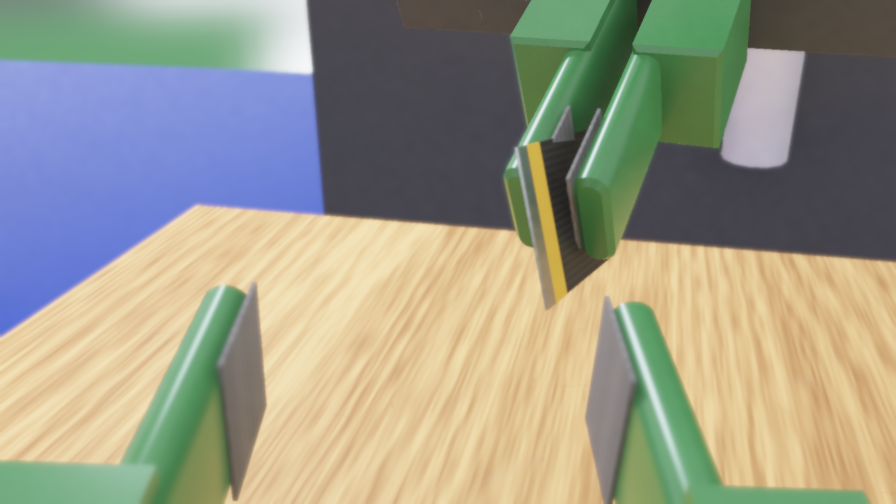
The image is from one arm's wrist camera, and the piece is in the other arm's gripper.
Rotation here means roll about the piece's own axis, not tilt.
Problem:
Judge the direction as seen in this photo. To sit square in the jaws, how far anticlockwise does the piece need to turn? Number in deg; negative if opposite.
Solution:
-17
